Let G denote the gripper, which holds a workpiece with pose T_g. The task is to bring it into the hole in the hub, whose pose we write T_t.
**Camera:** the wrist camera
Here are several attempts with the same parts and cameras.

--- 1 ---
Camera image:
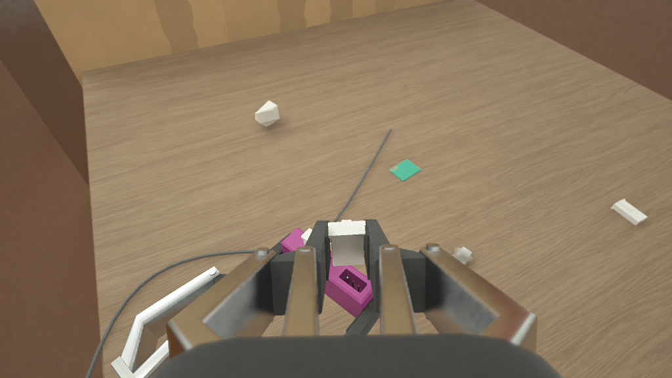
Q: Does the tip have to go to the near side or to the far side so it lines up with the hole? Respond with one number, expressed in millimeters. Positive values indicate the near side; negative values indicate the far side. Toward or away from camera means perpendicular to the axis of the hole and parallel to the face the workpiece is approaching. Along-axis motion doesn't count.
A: -3.4

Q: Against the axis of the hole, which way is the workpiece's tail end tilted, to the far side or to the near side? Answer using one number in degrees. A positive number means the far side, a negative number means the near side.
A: 0

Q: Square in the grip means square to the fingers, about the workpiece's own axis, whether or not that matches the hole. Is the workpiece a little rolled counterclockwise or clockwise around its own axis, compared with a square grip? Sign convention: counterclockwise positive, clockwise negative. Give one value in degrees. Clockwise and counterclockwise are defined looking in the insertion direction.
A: 2

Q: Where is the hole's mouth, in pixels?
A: [353, 280]

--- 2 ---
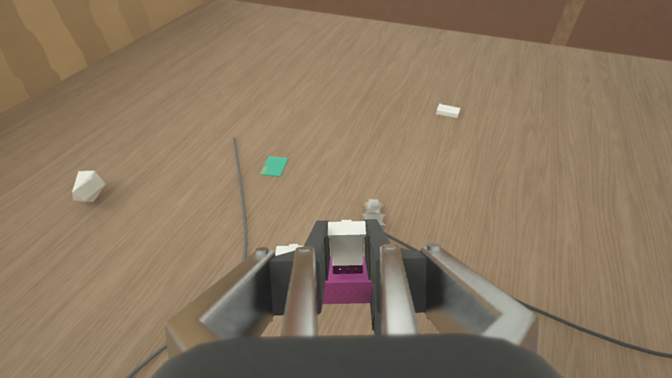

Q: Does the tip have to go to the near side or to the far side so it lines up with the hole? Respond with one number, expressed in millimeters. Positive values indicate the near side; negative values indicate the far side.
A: 0.0

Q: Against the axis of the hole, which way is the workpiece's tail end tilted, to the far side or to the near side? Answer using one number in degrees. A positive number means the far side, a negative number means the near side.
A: 0

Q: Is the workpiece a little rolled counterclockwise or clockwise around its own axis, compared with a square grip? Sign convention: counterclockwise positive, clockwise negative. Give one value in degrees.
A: 0

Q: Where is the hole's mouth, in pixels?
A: [347, 267]

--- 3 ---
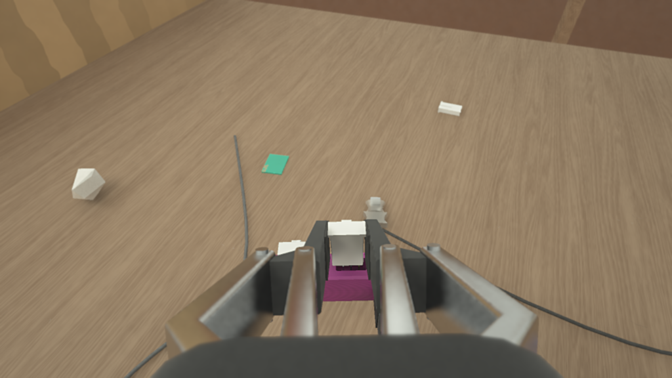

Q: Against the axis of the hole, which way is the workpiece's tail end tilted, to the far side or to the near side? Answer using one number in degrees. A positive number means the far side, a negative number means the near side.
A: 0

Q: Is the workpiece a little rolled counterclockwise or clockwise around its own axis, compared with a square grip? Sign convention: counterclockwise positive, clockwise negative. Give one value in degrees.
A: 0

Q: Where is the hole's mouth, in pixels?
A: [351, 264]

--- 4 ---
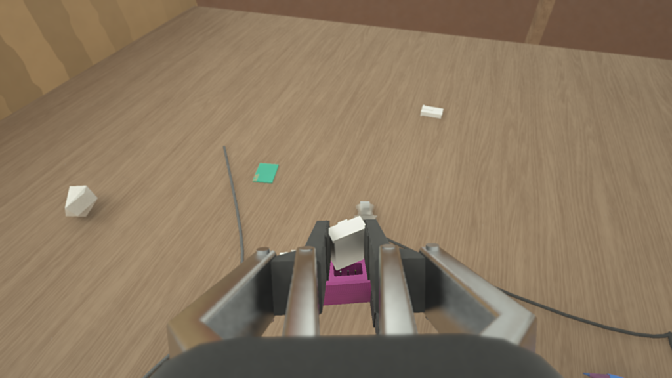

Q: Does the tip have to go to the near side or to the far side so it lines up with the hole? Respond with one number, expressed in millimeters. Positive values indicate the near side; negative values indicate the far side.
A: -4.4

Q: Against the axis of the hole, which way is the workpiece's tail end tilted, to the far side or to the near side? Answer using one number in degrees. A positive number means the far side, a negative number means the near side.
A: 0

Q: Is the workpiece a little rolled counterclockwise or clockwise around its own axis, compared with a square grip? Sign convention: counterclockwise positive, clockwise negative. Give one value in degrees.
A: 24

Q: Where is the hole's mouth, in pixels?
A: [348, 269]

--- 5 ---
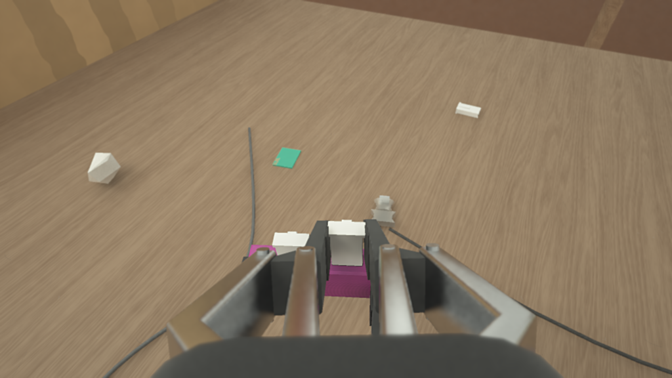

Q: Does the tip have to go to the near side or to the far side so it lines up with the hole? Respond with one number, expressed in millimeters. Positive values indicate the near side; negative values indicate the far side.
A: -0.2

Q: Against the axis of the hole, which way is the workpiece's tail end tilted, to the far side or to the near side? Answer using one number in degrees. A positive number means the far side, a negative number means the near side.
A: 0

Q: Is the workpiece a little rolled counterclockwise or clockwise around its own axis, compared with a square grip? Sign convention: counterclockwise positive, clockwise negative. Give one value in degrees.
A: -4

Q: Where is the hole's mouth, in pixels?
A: [347, 259]
